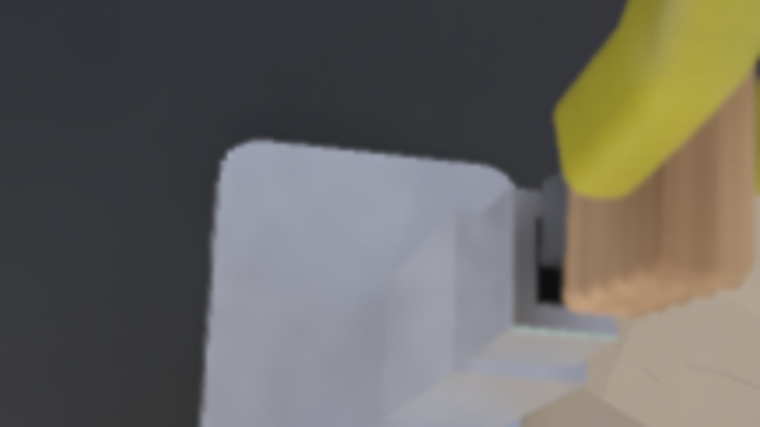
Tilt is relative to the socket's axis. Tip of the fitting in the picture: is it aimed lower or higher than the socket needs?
higher

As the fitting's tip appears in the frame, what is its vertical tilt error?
Tip tilted up

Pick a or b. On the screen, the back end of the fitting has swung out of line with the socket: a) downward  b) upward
a

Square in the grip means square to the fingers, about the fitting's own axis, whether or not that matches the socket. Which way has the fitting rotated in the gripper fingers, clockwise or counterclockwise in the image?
Clockwise

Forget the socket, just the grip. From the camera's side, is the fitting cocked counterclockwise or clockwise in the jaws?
clockwise

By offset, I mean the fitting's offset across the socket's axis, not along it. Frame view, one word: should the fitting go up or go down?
down
